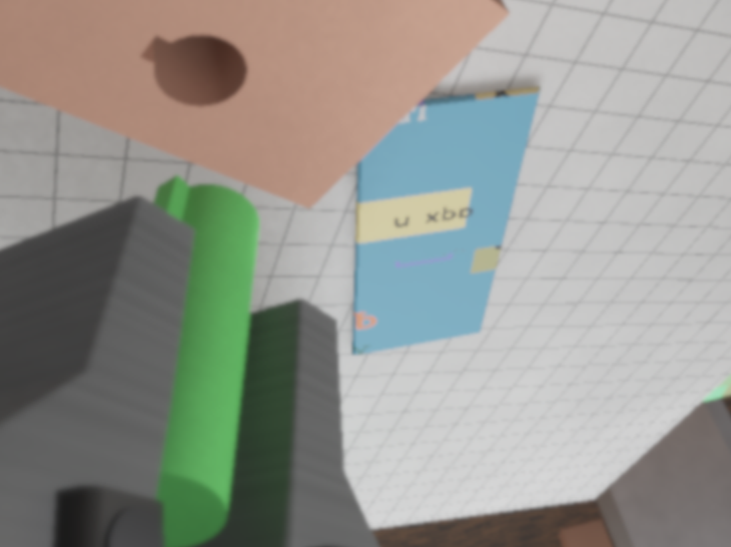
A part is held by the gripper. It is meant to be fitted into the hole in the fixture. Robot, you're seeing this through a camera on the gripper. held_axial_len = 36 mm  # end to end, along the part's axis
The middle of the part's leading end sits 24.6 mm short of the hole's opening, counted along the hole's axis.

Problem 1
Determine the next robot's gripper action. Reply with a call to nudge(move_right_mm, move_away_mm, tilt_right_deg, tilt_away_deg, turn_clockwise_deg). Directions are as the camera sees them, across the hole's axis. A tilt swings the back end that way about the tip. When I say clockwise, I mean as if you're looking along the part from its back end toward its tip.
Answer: nudge(1.1, -1.4, 11, 11, -16)

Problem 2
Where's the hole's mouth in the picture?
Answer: (201, 71)

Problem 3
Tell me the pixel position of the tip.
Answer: (211, 221)

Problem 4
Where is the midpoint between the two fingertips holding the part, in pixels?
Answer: (167, 294)

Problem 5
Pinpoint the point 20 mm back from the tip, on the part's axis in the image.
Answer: (186, 355)

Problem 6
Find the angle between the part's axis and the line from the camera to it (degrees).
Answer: 39

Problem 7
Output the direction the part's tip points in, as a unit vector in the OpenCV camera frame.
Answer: [-0.09, -0.62, 0.78]

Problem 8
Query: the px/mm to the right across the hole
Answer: 7.9

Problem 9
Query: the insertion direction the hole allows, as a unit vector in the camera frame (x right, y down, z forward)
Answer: [-0.26, -0.75, 0.61]

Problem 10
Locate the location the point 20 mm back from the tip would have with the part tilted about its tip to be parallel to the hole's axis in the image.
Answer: (231, 375)

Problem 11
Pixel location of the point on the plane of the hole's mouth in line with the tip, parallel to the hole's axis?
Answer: (193, 81)
